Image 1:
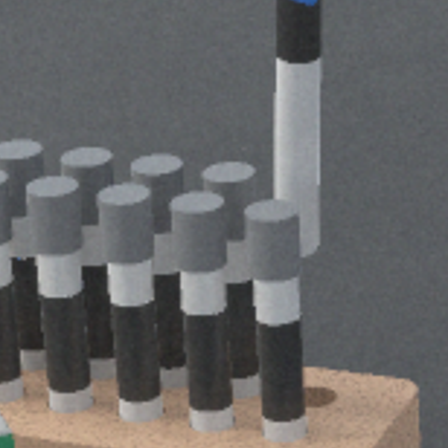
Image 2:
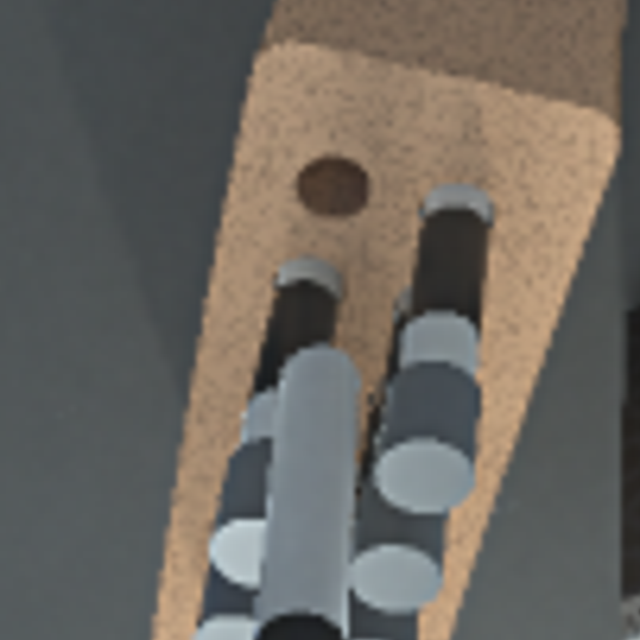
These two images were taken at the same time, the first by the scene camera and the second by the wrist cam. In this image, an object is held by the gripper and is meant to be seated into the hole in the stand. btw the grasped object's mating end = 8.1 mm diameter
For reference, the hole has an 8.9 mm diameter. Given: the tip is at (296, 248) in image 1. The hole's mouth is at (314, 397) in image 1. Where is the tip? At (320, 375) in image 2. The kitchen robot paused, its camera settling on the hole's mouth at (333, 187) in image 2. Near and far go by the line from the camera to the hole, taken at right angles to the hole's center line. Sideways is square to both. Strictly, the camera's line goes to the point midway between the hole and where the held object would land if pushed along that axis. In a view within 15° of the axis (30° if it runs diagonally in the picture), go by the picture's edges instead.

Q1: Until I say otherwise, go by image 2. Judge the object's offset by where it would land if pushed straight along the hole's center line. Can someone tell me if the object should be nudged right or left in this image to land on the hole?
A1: It should be nudged left.

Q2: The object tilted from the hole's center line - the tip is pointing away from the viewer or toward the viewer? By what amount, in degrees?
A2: away, 5.1 degrees

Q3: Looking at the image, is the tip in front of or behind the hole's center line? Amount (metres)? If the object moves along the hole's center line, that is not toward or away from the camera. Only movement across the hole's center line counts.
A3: behind, 0.001 m

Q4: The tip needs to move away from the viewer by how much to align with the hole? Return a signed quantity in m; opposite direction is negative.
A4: -0.001

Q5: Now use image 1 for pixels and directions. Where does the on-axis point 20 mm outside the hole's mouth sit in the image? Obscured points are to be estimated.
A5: (308, 301)

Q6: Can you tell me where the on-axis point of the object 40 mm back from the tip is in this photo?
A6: (298, 53)

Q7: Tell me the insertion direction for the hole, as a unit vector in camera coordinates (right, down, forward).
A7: [0.04, 0.93, 0.37]

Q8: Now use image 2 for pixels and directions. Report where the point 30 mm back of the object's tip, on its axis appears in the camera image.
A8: (305, 570)

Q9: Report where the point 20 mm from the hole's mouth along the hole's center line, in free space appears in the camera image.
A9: (309, 292)

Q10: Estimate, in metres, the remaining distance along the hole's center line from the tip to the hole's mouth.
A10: 0.032 m

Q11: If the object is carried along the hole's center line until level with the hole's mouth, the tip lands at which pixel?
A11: (356, 197)

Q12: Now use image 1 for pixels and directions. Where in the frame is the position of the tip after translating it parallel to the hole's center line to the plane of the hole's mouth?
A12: (305, 403)

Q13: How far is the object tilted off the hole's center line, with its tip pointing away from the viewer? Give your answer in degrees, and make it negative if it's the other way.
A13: 5.0

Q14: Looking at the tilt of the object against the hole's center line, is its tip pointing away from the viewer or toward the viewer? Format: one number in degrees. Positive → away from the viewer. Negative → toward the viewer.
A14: 5.0
